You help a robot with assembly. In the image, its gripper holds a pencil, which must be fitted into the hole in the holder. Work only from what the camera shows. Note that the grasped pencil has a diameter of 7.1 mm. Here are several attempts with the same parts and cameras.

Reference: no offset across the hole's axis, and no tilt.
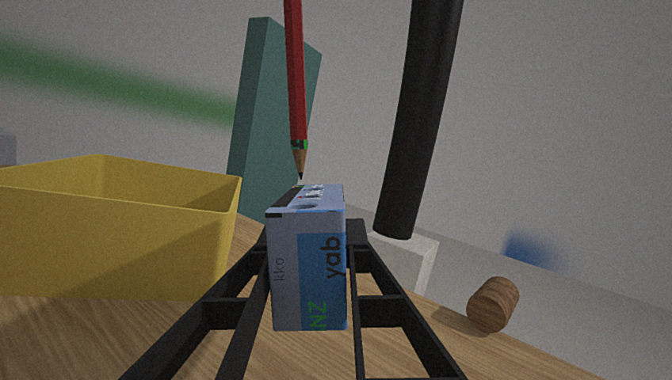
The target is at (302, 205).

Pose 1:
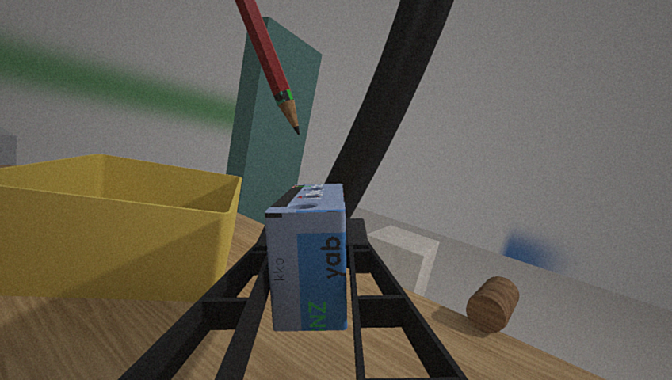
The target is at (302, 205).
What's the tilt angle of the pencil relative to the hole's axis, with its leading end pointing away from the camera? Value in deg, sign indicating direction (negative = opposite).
-5
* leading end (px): (298, 134)
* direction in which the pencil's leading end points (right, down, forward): [0.36, 0.92, 0.13]

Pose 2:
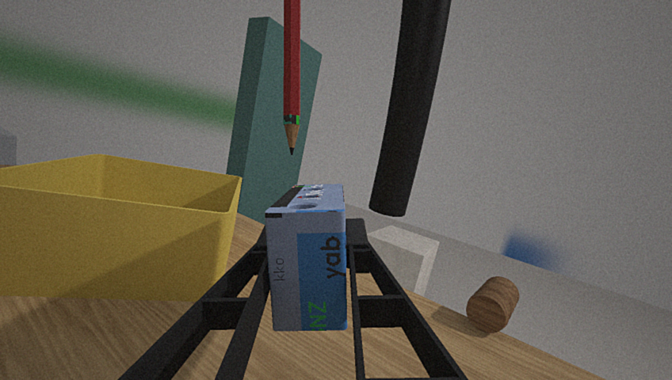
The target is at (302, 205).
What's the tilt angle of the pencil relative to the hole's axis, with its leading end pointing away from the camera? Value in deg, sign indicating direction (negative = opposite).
-7
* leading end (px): (291, 155)
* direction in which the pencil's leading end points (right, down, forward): [-0.01, 1.00, 0.05]

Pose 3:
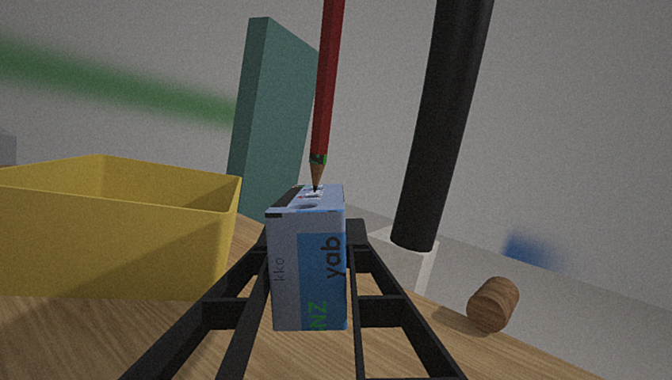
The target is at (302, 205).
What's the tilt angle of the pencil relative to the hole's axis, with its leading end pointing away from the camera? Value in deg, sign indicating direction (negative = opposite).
+13
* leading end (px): (314, 192)
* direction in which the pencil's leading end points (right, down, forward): [-0.13, 0.92, 0.38]

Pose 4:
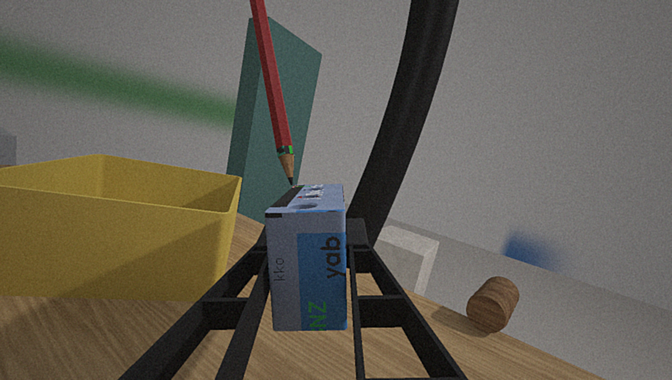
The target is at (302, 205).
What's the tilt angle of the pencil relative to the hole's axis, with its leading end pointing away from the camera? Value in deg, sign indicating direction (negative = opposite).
-25
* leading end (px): (291, 185)
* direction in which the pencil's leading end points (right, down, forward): [0.21, 0.95, -0.23]

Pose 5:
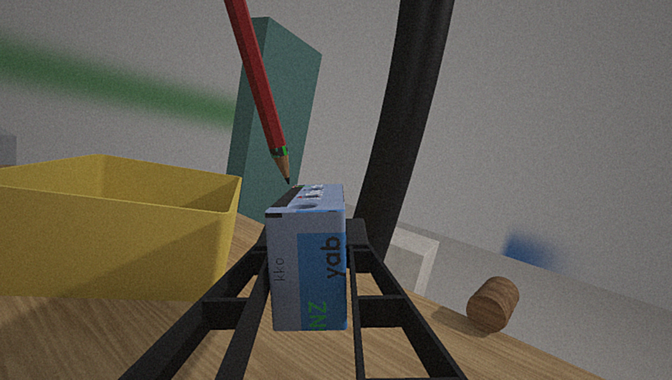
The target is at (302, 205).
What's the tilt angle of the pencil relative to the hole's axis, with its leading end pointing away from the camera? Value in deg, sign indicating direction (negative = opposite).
+8
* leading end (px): (288, 184)
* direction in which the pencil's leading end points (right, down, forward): [0.22, 0.92, 0.33]

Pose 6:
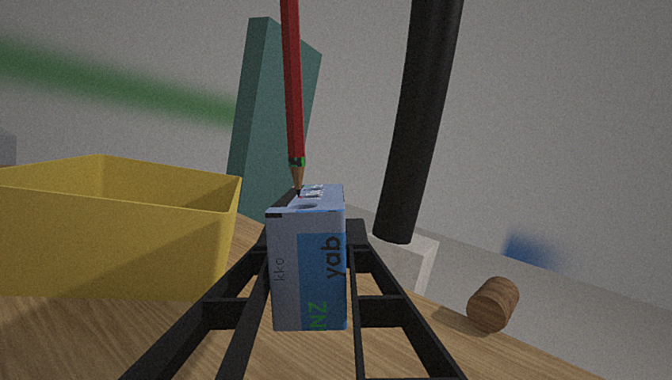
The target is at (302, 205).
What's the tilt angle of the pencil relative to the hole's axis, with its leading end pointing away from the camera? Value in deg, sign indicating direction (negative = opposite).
0
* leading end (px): (298, 196)
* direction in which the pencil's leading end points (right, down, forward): [0.02, 0.98, 0.18]

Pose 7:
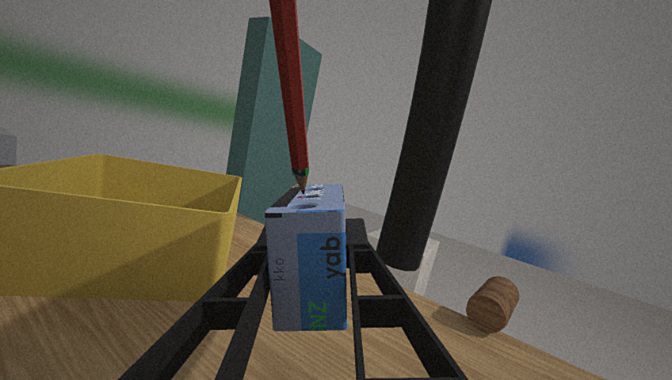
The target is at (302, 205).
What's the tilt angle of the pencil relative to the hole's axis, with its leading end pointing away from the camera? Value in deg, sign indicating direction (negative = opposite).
+34
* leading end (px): (303, 193)
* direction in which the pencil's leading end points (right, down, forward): [-0.01, 0.71, 0.70]
